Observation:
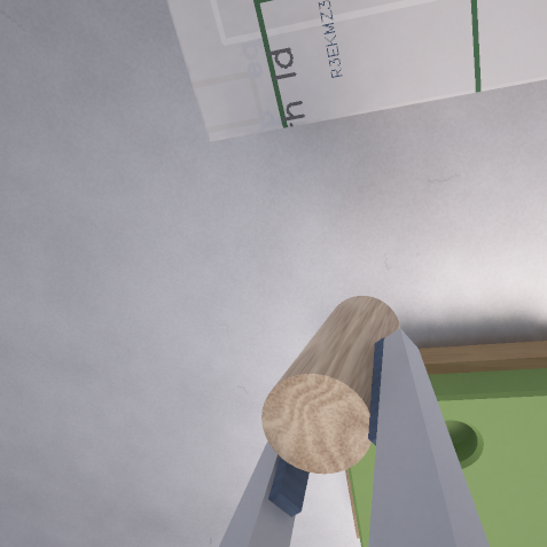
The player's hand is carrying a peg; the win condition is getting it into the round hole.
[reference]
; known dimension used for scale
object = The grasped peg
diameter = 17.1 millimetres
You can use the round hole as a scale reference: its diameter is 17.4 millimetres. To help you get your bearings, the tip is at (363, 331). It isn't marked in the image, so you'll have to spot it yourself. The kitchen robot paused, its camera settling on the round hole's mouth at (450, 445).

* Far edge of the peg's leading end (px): (365, 366)
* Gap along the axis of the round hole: 19.9 mm
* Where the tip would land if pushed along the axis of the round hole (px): (369, 298)
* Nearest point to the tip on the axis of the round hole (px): (455, 491)
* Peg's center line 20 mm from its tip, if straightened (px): (355, 376)
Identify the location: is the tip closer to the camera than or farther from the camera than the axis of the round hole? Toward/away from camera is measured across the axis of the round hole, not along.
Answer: Closer
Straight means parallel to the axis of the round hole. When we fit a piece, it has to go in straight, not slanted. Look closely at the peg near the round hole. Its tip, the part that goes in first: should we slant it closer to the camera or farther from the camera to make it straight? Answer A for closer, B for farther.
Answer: A
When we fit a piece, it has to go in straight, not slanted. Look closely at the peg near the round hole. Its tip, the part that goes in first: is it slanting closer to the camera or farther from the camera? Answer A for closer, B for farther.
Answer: B
